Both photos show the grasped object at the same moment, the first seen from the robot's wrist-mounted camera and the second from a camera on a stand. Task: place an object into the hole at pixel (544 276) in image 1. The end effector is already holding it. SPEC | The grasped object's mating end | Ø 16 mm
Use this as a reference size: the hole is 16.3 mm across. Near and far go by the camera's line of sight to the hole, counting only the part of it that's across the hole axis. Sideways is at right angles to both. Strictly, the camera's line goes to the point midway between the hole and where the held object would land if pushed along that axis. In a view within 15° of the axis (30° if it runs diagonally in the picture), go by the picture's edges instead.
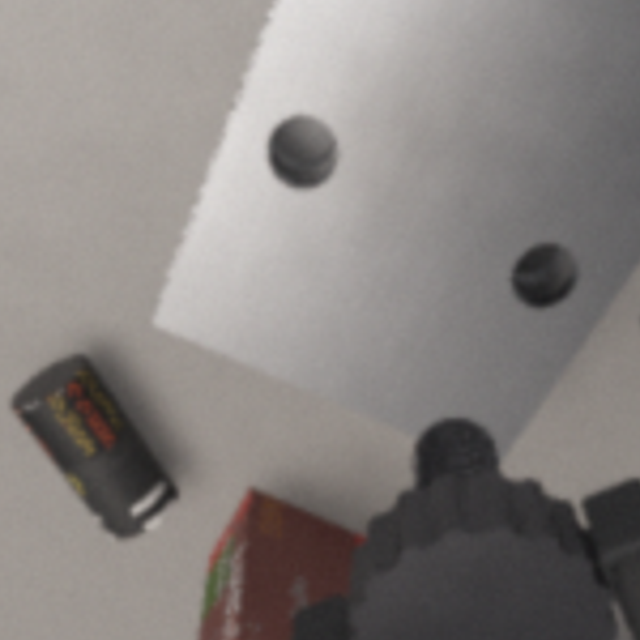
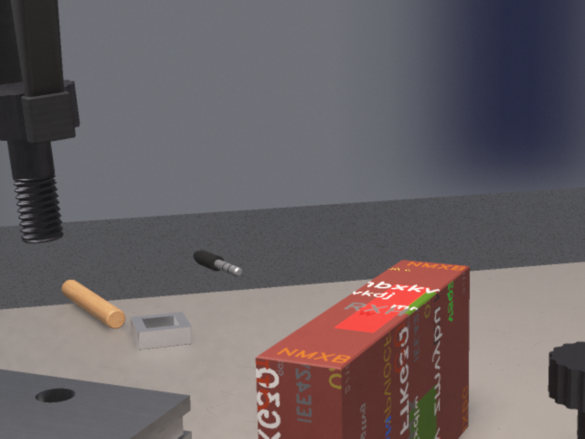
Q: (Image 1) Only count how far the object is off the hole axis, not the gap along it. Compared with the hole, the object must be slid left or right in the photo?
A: Right
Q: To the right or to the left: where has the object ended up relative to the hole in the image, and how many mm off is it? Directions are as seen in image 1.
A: To the left, 29.0 mm
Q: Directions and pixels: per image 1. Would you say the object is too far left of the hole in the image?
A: Yes
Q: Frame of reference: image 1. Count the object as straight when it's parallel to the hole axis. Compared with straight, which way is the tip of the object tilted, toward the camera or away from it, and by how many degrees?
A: Away from the camera, 4°
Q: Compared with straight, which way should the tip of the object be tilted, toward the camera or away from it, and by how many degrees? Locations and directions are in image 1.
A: Toward the camera, 4°
